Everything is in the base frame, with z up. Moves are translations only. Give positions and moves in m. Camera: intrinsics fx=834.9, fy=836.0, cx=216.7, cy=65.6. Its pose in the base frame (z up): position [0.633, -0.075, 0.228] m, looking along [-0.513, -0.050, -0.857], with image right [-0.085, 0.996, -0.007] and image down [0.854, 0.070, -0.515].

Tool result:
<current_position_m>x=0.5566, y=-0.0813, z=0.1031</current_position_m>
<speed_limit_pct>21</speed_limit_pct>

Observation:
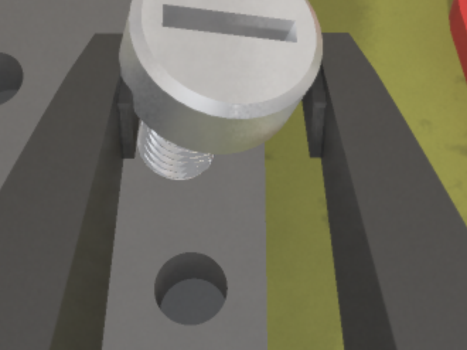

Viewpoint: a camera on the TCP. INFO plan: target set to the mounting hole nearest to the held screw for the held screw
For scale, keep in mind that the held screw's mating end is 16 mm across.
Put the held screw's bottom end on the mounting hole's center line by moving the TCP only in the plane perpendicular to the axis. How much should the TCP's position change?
x=0.0152, y=0.0030, z=0.0000
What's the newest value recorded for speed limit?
21%
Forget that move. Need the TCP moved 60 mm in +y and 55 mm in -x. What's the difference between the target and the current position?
x=-0.0550, y=0.0600, z=0.0000
